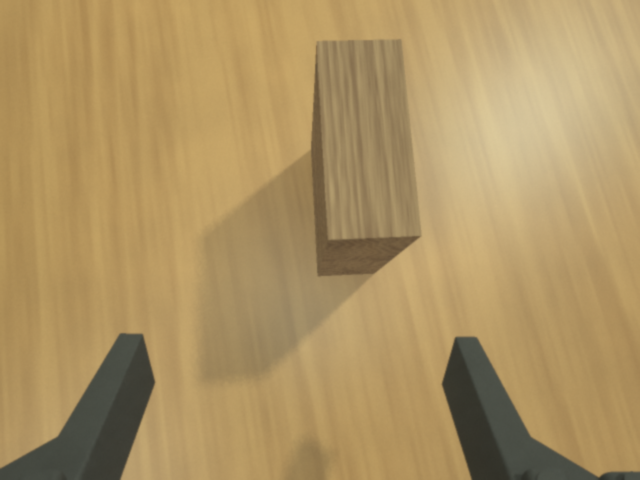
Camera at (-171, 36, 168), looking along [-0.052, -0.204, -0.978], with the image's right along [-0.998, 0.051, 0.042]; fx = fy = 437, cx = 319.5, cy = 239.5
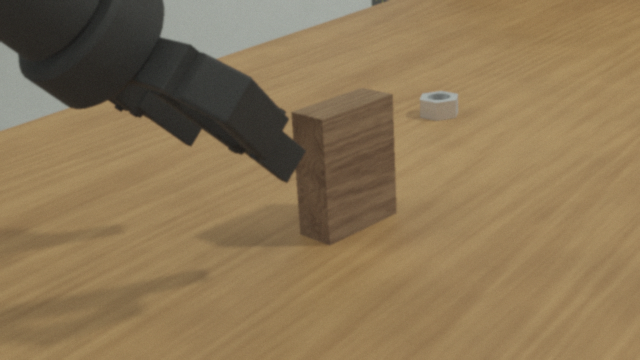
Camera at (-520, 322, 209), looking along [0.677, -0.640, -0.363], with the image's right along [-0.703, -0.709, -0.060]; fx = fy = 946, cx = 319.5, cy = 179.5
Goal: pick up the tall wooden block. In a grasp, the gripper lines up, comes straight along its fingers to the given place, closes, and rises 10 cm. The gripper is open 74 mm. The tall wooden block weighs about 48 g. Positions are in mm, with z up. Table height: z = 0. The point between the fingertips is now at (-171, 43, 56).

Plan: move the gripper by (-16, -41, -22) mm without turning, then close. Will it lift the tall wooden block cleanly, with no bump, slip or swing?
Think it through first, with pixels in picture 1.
Open fingertips: (229, 217) and (460, 222)
Their height above the table: 34 mm
Way in: clear.
The fingers overlap it by 28 mm from their tips.
Width at the pads: 21 mm
Once gripped, the pads press on it head-on.
Weight: about 48 g
Center of mass: (351, 180)
The pads can hold that.
Answer: Yes.
